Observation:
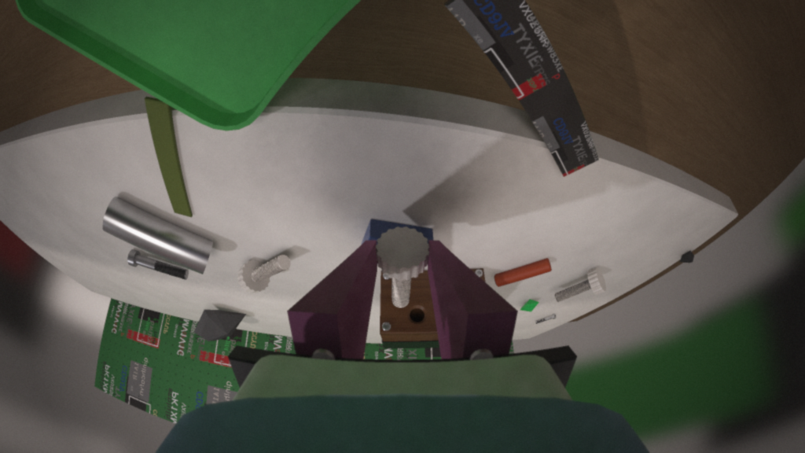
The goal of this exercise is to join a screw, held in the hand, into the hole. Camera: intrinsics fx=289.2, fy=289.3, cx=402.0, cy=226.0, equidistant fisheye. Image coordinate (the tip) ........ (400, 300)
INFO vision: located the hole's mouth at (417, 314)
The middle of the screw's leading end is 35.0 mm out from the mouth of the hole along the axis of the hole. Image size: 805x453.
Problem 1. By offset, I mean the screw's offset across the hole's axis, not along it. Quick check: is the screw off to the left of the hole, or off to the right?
It's off to the left.
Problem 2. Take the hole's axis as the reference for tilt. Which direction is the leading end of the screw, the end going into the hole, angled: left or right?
left
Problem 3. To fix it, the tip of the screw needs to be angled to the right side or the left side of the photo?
It needs to be angled to the right side.
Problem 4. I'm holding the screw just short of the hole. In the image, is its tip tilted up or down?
Down
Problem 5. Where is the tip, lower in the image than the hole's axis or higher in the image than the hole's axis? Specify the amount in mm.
Higher, 1 mm
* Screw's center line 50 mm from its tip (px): (402, 257)
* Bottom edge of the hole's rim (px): (417, 321)
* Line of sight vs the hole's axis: 15°
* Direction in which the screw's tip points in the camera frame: [-0.02, 0.68, 0.73]
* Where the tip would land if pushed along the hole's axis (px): (401, 313)
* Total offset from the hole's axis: 13 mm
